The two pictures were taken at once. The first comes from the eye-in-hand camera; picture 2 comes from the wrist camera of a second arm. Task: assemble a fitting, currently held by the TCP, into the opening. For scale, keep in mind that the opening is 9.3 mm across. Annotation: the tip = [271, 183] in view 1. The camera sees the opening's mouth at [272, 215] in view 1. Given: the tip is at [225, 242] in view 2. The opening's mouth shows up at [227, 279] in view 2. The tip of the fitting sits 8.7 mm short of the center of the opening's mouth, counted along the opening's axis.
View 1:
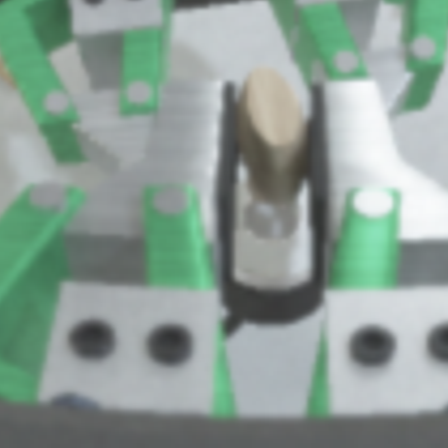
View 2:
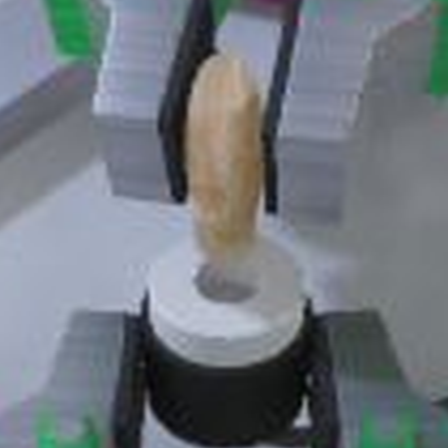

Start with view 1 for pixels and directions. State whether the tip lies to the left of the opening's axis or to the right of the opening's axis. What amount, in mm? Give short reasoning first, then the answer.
Tip at [271, 183], opening at [272, 215]
Gap along the axis ≈ 8.7 mm
Pushed straight in, it lands at [271, 205]
Its miss has a component of 0.5 px to the left
Scale that way ≈ 6.04 px/mm
Offset = 0.5 / 6.04 = 0.1 mm
Final answer: left, 0.1 mm
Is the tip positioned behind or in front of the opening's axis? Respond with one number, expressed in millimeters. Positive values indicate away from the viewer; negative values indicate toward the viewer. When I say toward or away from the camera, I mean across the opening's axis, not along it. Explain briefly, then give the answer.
View 1: tip at [271, 183], opening at [272, 215]
View 2: tip at [225, 242], opening at [227, 279]
Let g be the gap along the axis, d the offset away from view 1's camera, and s the offset to the right in view 1
s ≈ -0.1 mm
In view 1 it looks 5.3 mm out along the axis: 0.4 g + 0.92 d = 5.3
In view 2 it looks 4.9 mm out along the axis: 0.73 g - 0.67 d + 0.13 s = 4.9
Solving: g = 8.6 mm, d = 2.0 mm
Final answer: 2.0
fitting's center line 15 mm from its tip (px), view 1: [272, 139]
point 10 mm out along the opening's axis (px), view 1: [272, 190]
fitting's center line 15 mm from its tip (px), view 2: [225, 151]
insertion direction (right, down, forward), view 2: [0.00, 0.88, 0.47]
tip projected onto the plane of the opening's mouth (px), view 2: [224, 289]
